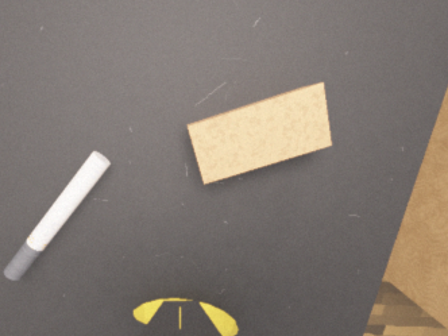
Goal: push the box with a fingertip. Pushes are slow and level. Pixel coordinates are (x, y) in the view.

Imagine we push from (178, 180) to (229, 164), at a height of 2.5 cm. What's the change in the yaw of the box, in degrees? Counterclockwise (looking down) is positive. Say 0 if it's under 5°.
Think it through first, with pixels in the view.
In the view, it goes mostly right.
The center of mass is at (254, 134).
The push's line passes below the center of mass.
Pushing right, below the center of mass, turns it counterclockwise.
Answer: 10
